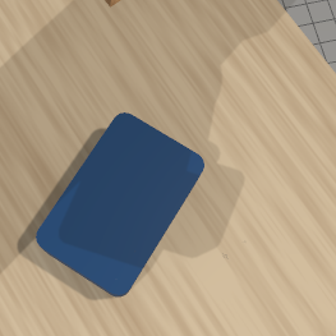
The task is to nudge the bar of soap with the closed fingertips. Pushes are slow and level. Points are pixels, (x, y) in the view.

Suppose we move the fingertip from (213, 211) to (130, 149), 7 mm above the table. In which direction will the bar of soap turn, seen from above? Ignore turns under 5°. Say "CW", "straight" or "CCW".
CCW
